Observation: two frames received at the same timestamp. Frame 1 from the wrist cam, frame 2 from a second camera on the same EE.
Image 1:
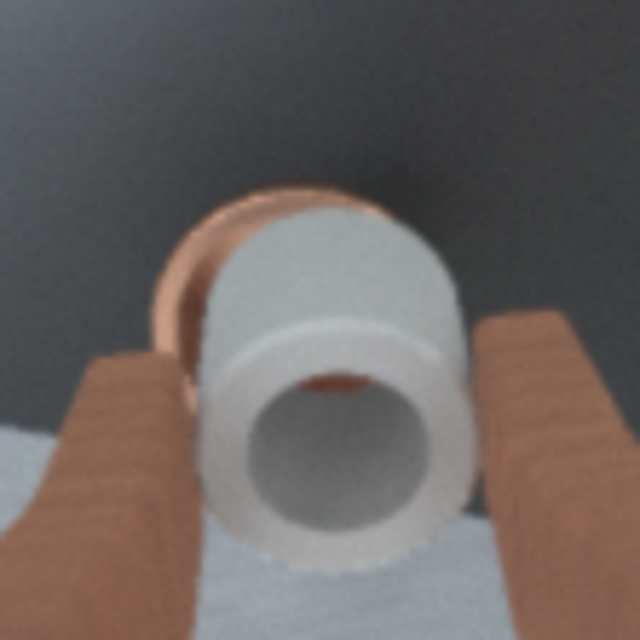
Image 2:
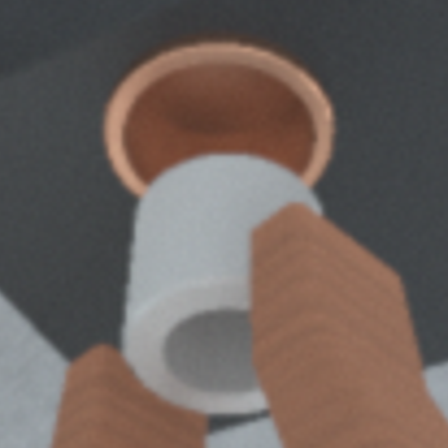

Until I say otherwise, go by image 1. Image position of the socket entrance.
(299, 329)

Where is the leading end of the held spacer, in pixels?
(332, 324)

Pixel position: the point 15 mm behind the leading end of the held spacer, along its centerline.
(335, 397)

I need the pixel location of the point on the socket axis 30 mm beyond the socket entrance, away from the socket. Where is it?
(303, 467)

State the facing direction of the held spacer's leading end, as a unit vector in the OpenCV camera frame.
[-0.06, -0.31, 0.95]

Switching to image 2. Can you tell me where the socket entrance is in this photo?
(219, 141)

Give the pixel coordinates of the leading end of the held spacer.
(229, 227)

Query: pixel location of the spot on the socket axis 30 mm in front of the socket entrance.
(220, 287)

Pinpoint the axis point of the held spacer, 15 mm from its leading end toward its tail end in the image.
(228, 299)

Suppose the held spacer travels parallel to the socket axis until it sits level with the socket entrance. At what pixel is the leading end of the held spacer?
(228, 176)

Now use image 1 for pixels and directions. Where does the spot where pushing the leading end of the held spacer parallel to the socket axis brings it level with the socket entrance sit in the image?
(329, 280)

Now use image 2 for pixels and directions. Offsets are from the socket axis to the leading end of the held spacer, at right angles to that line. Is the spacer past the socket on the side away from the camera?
Yes

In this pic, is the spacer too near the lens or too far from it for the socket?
Too far

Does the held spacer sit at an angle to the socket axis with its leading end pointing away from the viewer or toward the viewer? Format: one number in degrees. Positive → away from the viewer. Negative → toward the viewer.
2

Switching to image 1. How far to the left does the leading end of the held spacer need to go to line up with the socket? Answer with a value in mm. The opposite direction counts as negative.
4

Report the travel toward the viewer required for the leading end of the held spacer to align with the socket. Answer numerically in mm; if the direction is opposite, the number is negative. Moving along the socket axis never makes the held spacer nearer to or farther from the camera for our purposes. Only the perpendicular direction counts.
-6

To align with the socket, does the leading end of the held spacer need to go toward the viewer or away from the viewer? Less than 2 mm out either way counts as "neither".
away
